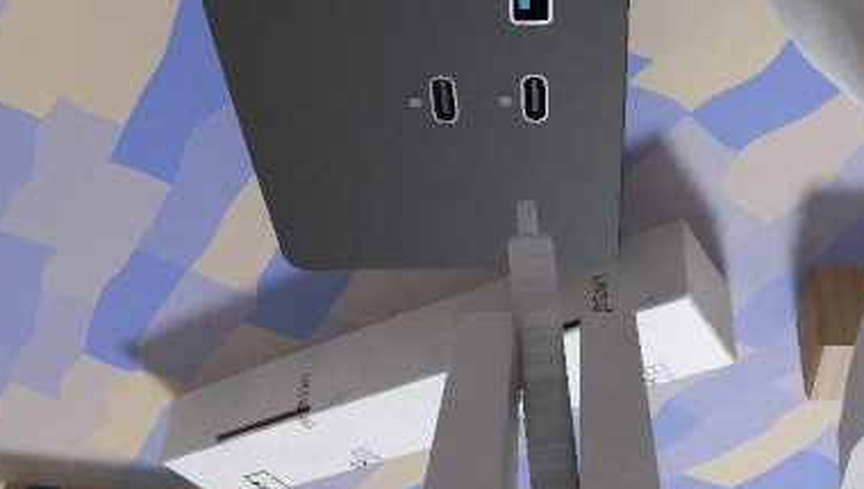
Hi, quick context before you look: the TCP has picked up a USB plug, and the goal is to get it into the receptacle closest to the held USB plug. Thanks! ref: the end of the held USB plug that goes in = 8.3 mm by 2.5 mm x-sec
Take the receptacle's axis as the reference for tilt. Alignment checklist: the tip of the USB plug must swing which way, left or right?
right
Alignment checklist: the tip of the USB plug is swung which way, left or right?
left
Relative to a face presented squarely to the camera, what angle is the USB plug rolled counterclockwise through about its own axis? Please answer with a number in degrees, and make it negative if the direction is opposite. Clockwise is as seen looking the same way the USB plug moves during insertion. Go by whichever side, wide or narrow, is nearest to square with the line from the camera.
-1
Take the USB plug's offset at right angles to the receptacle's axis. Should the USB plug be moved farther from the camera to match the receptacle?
Yes
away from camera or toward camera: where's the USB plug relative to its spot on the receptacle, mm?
toward camera, 3 mm
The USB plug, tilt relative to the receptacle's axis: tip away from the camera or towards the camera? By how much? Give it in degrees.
8° towards
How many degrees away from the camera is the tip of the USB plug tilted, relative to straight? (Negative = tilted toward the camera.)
-8°
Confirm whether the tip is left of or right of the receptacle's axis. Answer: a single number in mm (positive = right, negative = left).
0
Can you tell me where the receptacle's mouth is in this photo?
(534, 98)
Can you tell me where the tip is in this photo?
(526, 215)
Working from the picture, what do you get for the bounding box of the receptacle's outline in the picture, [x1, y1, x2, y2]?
[523, 76, 545, 119]
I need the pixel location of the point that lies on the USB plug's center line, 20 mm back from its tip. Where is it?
(540, 347)
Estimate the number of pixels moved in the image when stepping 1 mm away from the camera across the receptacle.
4.8
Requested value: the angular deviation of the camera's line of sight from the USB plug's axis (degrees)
56
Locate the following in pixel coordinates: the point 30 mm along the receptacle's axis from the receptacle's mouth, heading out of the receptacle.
(528, 246)
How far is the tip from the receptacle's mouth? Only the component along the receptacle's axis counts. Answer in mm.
27 mm
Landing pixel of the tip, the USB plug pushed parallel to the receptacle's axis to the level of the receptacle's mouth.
(533, 83)
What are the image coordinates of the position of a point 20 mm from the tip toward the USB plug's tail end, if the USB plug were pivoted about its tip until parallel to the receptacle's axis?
(521, 336)
